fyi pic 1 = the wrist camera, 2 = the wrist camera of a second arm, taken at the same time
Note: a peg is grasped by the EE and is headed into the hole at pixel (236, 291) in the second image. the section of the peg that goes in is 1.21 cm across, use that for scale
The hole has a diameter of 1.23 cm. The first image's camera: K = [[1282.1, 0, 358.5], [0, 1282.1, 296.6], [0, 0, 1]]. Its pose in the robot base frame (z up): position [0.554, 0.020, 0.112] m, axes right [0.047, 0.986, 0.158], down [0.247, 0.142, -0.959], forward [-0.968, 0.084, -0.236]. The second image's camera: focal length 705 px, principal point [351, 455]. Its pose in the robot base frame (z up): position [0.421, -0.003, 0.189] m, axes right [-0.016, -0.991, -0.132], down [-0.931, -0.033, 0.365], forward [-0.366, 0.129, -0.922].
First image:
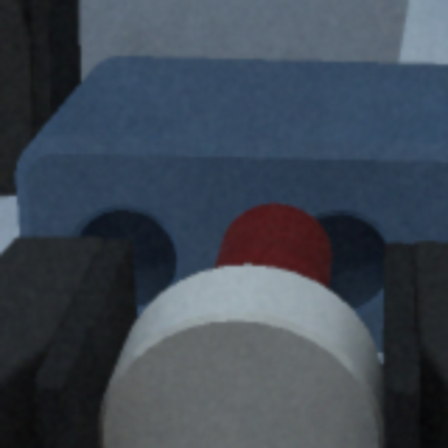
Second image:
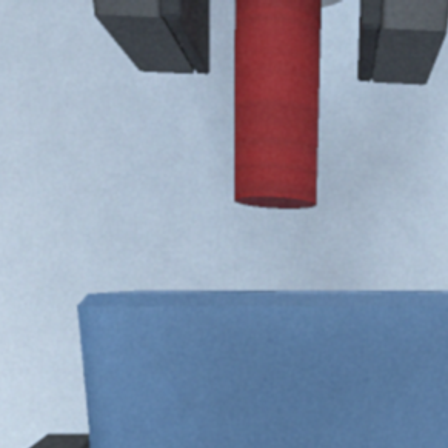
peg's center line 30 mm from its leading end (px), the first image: [251, 386]
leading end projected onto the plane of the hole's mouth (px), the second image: [277, 292]
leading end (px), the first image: [276, 255]
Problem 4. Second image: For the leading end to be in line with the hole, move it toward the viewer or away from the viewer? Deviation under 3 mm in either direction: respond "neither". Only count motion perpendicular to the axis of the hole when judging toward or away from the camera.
away
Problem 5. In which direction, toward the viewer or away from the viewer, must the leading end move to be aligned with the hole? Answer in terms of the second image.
away
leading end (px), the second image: [275, 203]
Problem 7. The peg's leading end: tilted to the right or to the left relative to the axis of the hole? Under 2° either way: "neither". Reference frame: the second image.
left
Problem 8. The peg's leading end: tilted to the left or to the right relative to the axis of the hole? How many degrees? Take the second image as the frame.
left, 2°
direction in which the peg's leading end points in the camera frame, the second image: [-0.04, 0.98, 0.20]
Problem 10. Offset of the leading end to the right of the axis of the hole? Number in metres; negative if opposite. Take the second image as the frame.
0.006
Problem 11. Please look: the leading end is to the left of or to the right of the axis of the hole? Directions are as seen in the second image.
right
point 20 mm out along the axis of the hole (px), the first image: [342, 330]
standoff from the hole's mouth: 0.013 m
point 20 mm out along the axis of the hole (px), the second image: [230, 156]
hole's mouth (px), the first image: [339, 265]
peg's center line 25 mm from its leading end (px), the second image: [278, 14]
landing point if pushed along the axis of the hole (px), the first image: [279, 219]
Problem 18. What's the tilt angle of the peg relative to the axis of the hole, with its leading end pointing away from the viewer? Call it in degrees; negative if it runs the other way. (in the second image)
-3
